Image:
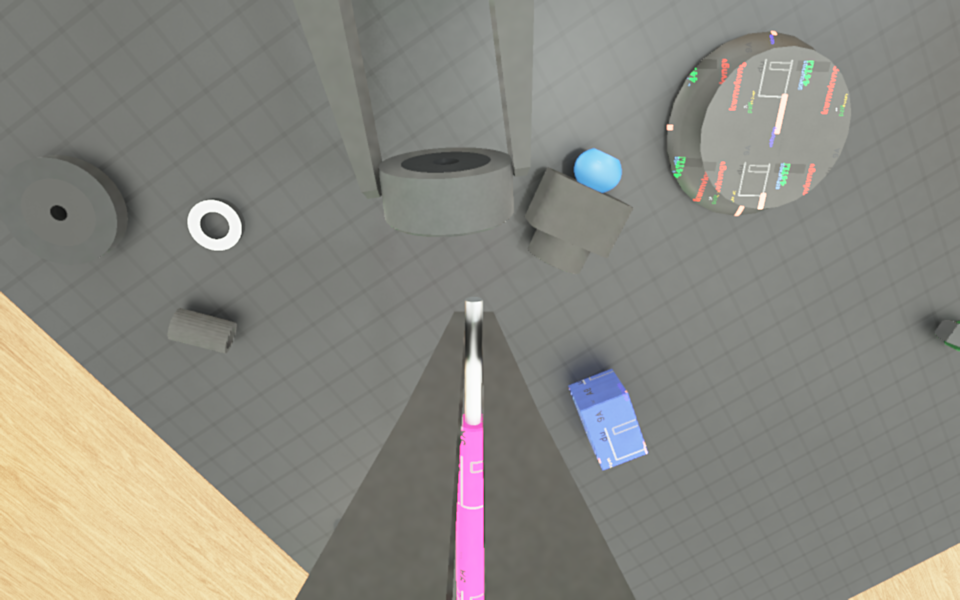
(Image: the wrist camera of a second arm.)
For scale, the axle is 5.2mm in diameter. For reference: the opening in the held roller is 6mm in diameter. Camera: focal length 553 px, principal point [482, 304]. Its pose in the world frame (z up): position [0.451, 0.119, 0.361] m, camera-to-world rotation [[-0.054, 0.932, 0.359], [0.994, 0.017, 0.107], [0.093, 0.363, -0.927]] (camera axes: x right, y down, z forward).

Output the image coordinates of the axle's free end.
[473, 299]

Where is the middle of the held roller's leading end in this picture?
[449, 215]

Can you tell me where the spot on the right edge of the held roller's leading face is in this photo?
[513, 212]

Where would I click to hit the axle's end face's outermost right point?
[482, 299]

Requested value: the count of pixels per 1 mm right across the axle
3.4

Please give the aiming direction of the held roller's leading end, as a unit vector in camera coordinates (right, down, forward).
[0.04, 0.89, 0.46]

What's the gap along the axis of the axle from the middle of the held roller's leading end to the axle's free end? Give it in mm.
30 mm

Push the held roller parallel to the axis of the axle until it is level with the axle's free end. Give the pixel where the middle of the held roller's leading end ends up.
[450, 335]

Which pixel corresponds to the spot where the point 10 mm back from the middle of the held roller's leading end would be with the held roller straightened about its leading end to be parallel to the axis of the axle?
[449, 171]

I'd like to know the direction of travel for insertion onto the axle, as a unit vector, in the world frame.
[1.00, 0.04, 0.03]

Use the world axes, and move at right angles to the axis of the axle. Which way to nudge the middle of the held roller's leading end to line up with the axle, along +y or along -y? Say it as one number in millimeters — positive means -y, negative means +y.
-8

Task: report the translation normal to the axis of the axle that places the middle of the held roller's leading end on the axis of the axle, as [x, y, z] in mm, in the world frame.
[0.6, 7.9, -27.1]

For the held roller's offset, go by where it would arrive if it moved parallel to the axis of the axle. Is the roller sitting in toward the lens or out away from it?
in

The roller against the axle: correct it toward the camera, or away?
away

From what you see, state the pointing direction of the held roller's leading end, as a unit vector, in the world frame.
[0.99, 0.10, -0.10]

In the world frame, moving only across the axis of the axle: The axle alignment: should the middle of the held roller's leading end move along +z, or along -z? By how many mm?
27 mm -z

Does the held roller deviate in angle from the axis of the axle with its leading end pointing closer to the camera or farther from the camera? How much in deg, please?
8° farther

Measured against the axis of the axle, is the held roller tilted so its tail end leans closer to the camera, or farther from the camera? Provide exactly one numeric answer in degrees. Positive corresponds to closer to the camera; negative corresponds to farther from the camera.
8
